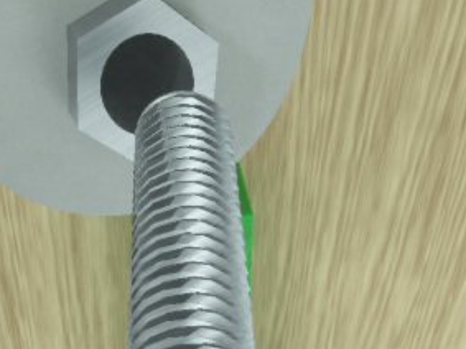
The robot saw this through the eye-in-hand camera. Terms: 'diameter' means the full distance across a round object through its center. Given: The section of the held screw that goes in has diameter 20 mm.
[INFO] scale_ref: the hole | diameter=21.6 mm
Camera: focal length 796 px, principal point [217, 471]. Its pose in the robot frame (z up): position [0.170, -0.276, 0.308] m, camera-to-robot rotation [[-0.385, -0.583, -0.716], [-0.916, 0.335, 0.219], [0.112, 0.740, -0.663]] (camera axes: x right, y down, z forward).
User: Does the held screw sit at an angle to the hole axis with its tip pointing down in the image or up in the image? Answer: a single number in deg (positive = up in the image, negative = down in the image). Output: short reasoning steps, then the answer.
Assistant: Tip at [183, 136]
50 mm back along its center line: [189, 303]
If it were straight, that would be at [275, 249]
The difference has a component of 48.4 px down in the image
At about 5.64 px/mm, that's 48.4 / 5.64 = 8.6 mm
Its tail end leans asin(8.6 / 50) = 10° that way, so its tip points up in the image
Final answer: +10
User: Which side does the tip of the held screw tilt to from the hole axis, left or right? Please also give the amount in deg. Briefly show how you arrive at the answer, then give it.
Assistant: Tip at [183, 136]
50 mm back along its center line: [189, 303]
If it were straight, that would be at [275, 249]
The difference has a component of 80.8 px left
At about 6.01 px/mm, that's 80.8 / 6.01 = 13.4 mm
Its tail end leans asin(13.4 / 50) = 16° that way, so its tip points right
Final answer: 16 degrees right
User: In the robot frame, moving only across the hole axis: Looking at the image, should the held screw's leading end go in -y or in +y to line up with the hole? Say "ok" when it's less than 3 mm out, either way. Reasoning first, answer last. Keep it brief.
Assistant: Move right ≈ -0.2 mm, along [-0.41, -0.89, -0.20]
Move down in the image ≈ -1.4 mm, along [-0.91, 0.39, 0.09]
y: -0.2 × -0.89 + -1.4 × 0.39 = -0.4 mm
Final answer: ok
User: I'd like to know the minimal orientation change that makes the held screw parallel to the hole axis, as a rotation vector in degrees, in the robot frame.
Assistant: [18, 3, 1]
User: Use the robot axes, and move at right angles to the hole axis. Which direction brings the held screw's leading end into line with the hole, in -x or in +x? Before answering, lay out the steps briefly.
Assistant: Move right ≈ -0.2 mm, along [-0.41, -0.89, -0.20]
Move down in the image ≈ -1.4 mm, along [-0.91, 0.39, 0.09]
x: -0.2 × -0.41 + -1.4 × -0.91 = 1.4 mm
Final answer: +x
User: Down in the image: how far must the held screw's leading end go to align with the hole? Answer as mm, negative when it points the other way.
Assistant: -1.4
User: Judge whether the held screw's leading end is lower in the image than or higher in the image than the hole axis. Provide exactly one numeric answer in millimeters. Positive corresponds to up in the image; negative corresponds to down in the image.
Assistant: -1.4
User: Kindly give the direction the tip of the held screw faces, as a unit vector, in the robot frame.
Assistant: [0.05, -0.10, -0.99]
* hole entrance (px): [147, 86]
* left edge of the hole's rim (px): [100, 91]
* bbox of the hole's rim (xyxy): [100, 33, 194, 135]
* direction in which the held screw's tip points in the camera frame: [-0.04, -0.80, 0.60]
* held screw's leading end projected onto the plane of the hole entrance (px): [148, 93]
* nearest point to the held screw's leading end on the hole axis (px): [183, 129]
